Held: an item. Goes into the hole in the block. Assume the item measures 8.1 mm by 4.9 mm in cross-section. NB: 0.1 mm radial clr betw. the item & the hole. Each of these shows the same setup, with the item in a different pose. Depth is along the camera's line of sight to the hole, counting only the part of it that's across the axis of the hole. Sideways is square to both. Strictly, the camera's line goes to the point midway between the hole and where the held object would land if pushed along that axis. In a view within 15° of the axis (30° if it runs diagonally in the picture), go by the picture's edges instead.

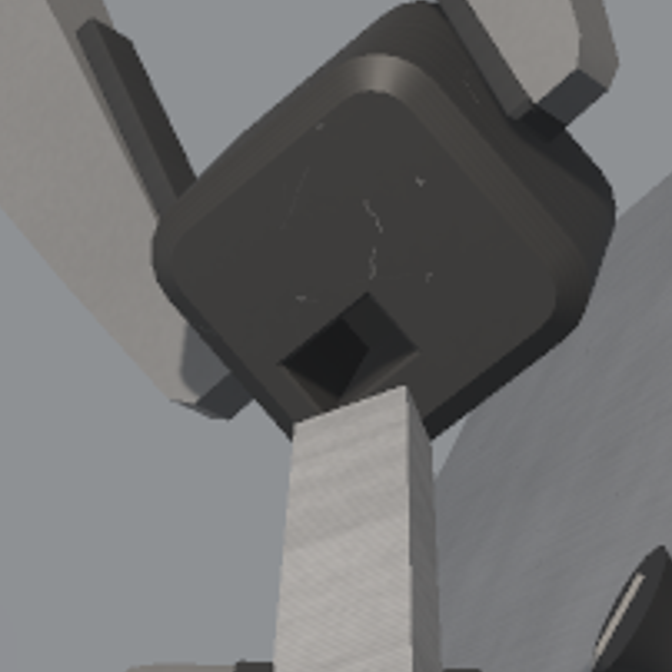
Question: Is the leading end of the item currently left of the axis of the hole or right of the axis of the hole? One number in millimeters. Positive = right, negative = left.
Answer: +3.5
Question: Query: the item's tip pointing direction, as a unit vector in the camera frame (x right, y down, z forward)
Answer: [0.06, -0.27, 0.96]

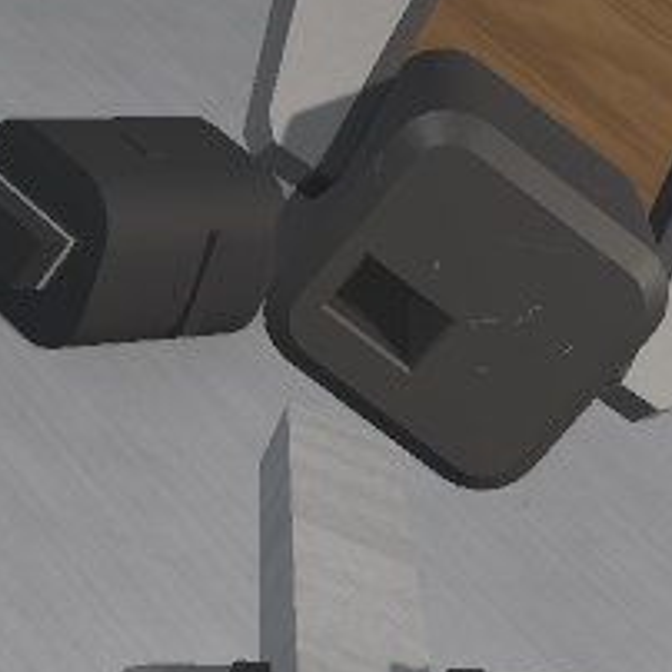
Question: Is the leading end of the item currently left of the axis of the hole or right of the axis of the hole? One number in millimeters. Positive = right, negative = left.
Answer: -4.1
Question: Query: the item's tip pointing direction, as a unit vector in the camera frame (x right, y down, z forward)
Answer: [0.01, -0.23, 0.97]

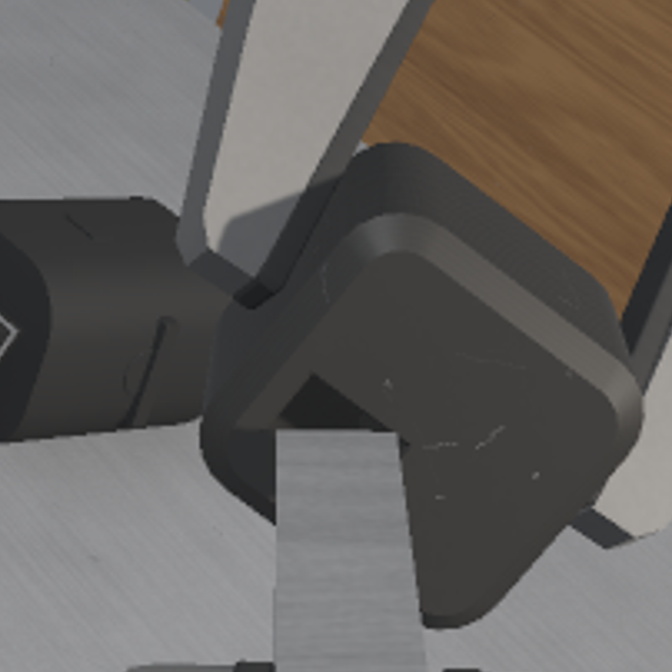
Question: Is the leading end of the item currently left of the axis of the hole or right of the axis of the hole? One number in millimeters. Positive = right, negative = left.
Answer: 0.0
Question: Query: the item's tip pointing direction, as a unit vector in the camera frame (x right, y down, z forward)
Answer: [0.02, -0.21, 0.98]

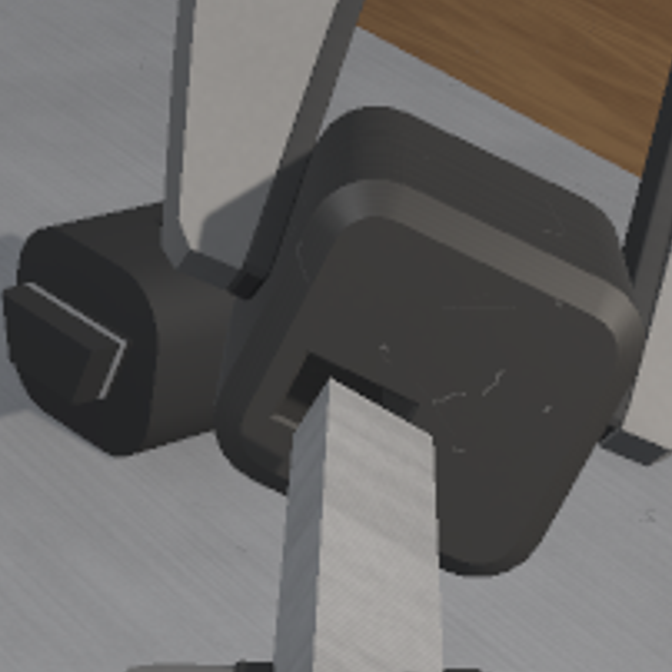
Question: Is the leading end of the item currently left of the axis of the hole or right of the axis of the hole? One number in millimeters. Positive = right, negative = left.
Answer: +1.3
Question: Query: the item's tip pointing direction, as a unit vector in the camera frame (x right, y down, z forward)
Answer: [0.06, -0.27, 0.96]

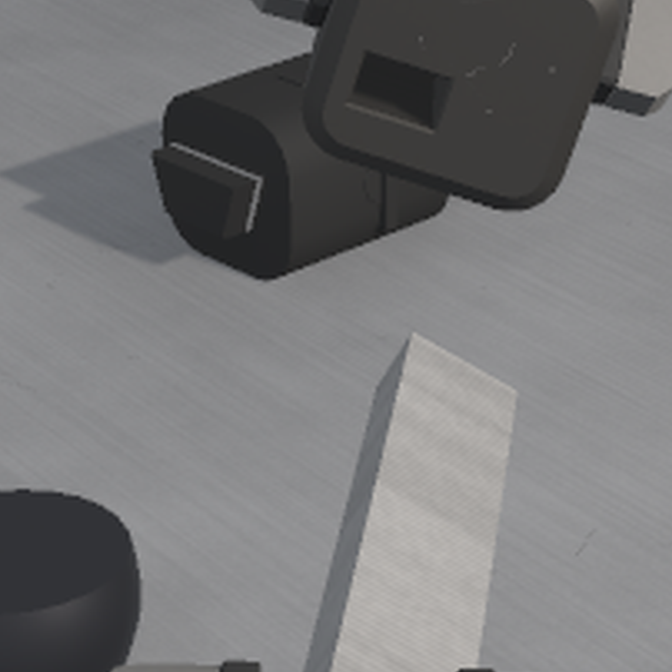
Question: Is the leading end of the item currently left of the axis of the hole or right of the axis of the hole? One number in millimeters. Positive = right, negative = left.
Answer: +4.2
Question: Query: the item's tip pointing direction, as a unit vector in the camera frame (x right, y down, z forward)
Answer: [0.17, -0.36, 0.92]

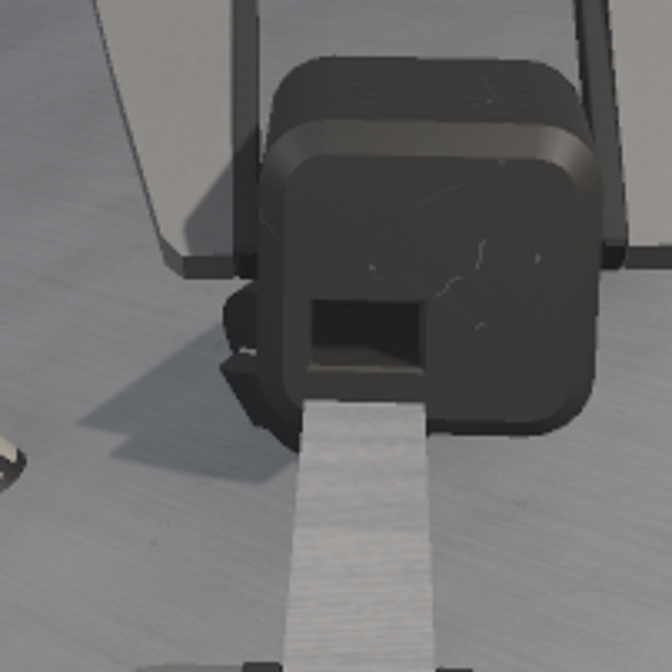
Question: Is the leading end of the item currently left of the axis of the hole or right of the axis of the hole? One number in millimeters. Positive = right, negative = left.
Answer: 0.0
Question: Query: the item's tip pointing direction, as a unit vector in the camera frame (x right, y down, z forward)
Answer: [0.06, -0.27, 0.96]

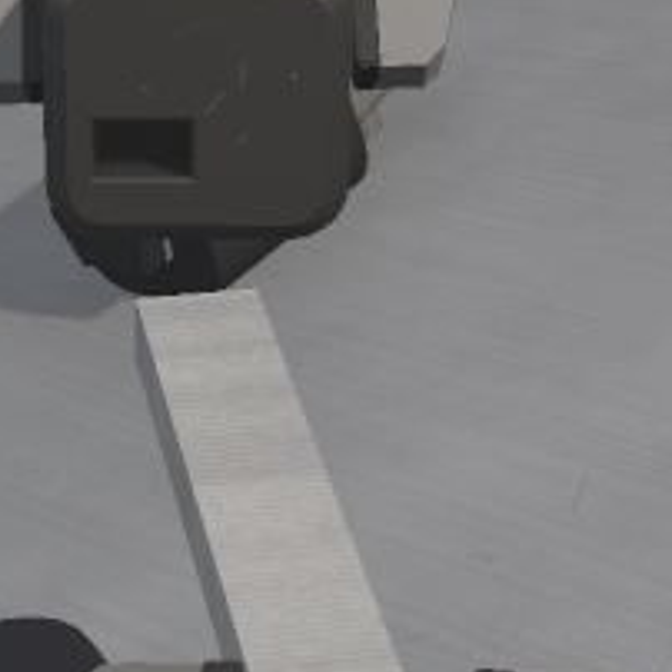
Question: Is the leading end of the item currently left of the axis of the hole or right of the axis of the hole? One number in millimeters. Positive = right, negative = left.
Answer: +5.0
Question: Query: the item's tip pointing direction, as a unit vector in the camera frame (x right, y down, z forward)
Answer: [-0.19, -0.48, 0.86]
